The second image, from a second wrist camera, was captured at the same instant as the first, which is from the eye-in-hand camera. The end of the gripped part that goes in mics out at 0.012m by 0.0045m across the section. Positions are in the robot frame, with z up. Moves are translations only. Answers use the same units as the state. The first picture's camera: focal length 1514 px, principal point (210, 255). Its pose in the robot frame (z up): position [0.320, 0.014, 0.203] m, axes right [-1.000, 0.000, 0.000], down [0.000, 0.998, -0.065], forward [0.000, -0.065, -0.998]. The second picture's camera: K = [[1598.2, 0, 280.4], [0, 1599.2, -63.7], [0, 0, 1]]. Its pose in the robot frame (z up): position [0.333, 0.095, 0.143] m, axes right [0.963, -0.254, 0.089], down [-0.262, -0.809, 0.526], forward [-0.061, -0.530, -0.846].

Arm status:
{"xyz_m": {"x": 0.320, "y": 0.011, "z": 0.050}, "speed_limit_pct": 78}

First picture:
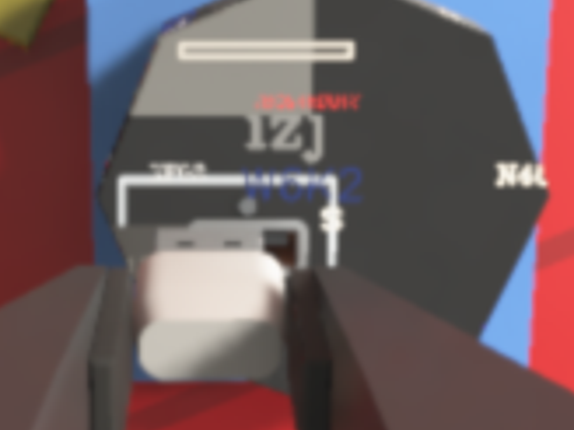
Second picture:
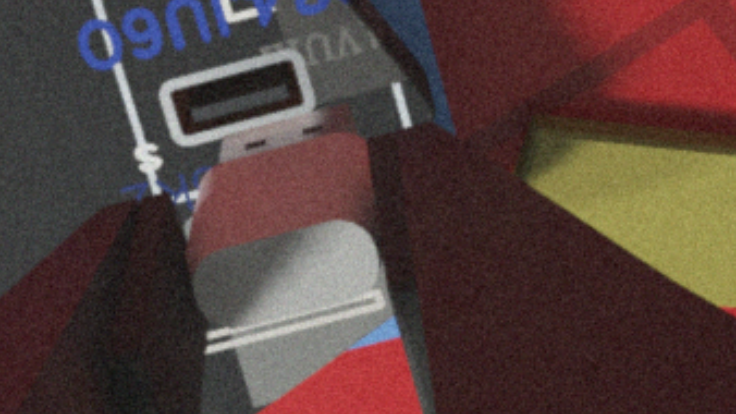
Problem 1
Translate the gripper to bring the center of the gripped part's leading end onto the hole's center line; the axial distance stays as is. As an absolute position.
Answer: {"x": 0.315, "y": 0.013, "z": 0.049}
